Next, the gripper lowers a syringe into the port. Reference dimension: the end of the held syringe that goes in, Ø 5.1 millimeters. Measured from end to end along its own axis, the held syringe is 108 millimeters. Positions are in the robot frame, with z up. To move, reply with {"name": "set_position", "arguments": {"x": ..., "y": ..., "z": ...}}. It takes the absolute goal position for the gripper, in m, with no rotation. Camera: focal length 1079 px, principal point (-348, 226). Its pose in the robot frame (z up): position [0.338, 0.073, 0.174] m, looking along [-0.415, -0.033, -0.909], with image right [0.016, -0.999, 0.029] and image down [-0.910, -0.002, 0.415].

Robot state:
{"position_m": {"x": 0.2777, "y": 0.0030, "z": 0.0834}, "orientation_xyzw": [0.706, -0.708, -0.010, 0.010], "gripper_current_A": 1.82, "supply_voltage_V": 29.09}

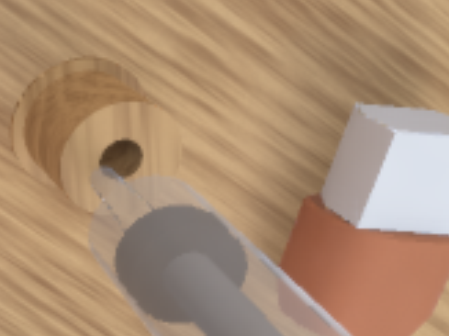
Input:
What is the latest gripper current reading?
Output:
1.82 A

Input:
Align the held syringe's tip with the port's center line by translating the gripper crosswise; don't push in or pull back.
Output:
{"name": "set_position", "arguments": {"x": 0.2805, "y": 0.0002, "z": 0.0834}}
